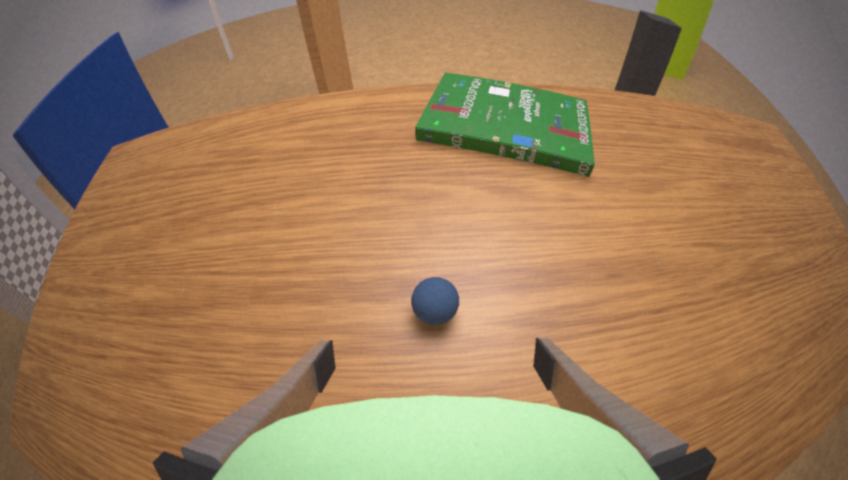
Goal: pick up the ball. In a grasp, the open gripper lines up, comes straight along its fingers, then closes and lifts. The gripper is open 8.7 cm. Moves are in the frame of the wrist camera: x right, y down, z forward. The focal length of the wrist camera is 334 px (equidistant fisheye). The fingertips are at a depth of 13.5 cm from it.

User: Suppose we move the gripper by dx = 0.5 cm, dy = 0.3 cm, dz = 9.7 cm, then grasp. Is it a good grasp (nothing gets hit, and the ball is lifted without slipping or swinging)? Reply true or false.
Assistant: true

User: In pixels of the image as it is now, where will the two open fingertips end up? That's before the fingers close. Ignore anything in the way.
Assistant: (375, 313) and (497, 311)

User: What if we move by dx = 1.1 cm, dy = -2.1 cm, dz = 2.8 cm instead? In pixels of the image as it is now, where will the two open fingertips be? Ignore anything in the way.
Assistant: (368, 298) and (540, 295)

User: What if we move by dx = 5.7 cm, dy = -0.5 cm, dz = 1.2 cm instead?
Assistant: (462, 336) and (627, 324)

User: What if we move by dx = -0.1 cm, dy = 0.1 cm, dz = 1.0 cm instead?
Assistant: (336, 349) and (524, 348)
